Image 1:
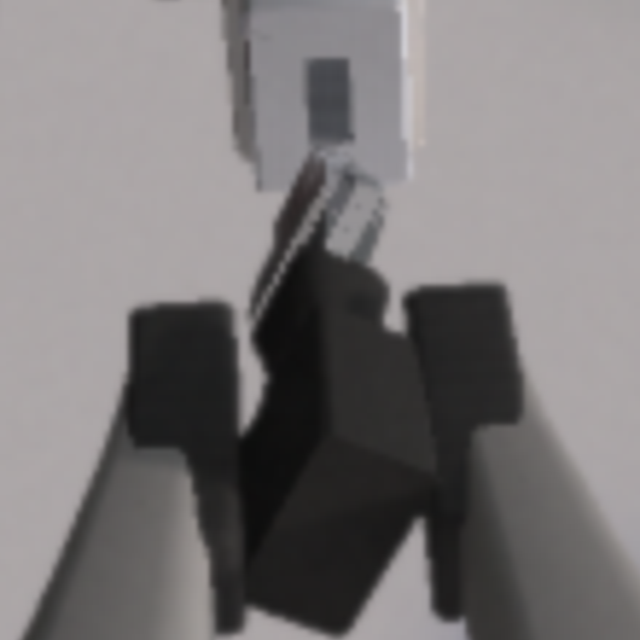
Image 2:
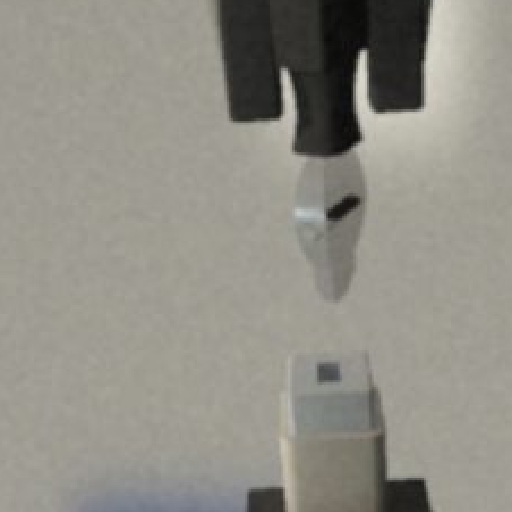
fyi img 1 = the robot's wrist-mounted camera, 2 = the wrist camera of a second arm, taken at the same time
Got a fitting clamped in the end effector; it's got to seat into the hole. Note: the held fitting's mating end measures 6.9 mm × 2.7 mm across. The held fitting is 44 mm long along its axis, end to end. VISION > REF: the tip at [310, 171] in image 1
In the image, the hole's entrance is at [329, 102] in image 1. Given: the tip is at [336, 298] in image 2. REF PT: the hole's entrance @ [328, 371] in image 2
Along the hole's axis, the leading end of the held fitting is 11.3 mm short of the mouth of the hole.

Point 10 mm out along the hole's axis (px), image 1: [335, 179]
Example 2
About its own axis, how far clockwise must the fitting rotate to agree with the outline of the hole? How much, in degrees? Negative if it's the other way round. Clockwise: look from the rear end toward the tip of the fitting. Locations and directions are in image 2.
-29
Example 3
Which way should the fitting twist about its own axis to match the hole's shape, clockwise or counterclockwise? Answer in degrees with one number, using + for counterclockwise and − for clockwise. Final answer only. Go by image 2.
29
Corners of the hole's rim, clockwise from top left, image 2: [316, 362], [339, 361], [341, 381], [317, 383]
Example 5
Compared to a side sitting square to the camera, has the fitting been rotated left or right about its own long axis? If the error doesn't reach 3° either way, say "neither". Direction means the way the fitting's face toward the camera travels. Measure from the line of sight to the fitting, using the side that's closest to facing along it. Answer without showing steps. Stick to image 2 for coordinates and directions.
Left
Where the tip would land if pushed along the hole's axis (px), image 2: [341, 375]
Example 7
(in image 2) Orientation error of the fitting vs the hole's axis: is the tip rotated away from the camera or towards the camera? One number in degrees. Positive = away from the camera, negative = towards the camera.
8
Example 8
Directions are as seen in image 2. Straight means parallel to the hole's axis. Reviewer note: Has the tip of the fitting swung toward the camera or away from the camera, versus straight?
The tip has swung 8° away from the camera.
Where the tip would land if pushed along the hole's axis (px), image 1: [304, 83]
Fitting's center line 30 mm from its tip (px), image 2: [323, 60]
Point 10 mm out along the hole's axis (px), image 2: [324, 304]
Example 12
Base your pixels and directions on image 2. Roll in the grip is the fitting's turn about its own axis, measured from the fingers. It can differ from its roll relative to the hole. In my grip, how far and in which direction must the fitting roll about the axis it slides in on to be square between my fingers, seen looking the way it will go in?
29° counterclockwise
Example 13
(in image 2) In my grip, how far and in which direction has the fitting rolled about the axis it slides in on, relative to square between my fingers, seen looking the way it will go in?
29° clockwise
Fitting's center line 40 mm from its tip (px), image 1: [331, 493]
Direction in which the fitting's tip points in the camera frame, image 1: [-0.03, -0.53, 0.85]
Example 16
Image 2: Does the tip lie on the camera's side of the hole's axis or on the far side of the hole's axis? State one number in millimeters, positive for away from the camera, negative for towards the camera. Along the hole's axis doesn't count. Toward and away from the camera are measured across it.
-2
